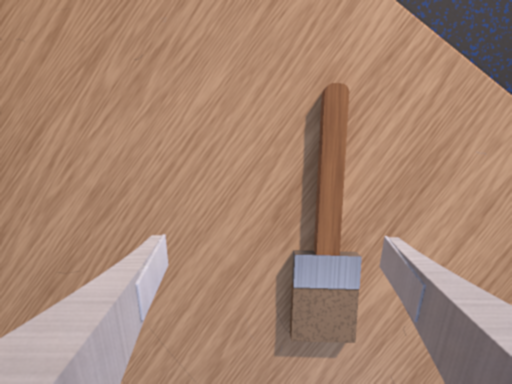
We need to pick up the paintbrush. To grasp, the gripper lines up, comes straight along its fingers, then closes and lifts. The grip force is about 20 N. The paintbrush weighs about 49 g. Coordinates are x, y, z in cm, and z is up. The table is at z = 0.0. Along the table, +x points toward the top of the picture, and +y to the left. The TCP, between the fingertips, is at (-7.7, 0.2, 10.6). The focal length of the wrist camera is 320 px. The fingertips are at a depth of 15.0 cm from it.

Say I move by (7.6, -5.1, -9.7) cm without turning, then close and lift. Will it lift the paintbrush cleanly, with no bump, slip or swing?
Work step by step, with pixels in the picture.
Open fingertips: (268, 114) and (402, 116)
Their height above the table: 0.9 cm
Way in: clear.
The fingers overlap it by 0.5 cm from their tips.
Width at the pads: 1.7 cm
Once gripped, the pads press on it head-on.
Weight: about 49 g
Center of mass: (326, 246)
The pads can hold that.
Answer: Yes.

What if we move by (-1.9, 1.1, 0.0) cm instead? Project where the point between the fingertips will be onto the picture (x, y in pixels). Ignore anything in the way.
(250, 290)

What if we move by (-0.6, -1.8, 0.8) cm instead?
(315, 268)

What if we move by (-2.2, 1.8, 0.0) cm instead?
(236, 296)

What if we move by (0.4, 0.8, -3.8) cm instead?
(256, 226)
